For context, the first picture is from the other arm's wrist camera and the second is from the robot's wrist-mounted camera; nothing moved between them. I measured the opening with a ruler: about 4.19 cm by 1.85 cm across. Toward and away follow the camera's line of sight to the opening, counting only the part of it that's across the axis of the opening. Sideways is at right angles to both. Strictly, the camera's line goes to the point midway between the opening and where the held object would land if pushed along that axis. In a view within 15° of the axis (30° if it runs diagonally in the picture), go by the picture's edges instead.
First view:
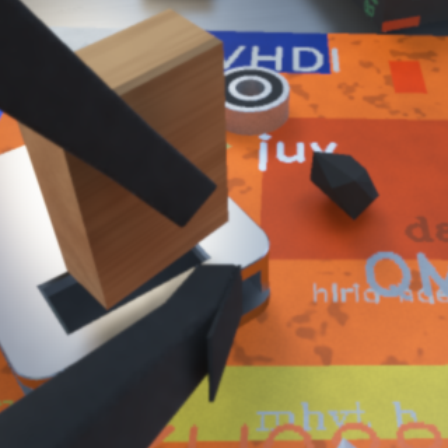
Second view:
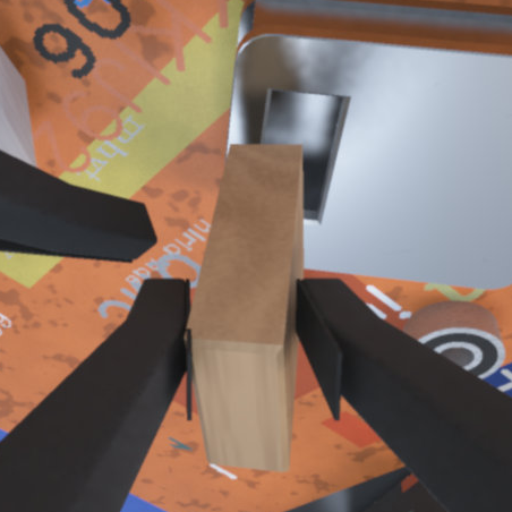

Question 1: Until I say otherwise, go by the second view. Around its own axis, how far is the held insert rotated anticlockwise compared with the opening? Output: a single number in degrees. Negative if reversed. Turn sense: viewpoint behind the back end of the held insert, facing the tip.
+9.4

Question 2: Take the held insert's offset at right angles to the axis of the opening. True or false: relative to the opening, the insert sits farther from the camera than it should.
True

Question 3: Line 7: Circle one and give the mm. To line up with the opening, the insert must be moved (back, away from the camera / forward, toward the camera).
Forward, toward the camera, 5.5 mm

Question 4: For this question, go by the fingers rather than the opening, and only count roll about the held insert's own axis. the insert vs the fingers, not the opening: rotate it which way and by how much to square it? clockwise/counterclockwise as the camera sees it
clockwise, 7.1°

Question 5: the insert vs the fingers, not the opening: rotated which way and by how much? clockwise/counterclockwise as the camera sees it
counterclockwise, 7.1°

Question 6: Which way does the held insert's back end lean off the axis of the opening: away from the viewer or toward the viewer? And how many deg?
toward, 1.2°
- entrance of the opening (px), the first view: (126, 271)
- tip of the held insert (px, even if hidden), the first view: (151, 247)
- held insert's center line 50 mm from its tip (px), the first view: (127, 104)
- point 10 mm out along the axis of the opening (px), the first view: (120, 248)
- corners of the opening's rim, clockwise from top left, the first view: (41, 286), (174, 221), (207, 257), (69, 331)
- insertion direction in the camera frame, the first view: [-0.05, 0.74, 0.68]
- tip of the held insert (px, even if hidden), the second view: (269, 206)
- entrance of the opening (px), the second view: (296, 162)
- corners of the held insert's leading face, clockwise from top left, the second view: (235, 145), (297, 145), (299, 260), (245, 257)
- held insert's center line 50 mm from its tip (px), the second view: (247, 361)
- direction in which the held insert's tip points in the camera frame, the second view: [0.19, -0.63, 0.76]
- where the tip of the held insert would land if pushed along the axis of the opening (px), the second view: (270, 177)
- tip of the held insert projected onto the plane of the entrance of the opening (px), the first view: (156, 274)

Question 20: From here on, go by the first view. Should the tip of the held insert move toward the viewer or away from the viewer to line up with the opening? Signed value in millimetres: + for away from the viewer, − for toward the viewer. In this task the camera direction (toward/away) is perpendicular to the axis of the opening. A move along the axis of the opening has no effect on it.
+3.7

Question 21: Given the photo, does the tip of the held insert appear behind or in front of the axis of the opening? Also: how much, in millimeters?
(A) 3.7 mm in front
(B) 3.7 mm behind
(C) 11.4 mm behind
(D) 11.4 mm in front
A

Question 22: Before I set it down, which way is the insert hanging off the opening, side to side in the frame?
Right
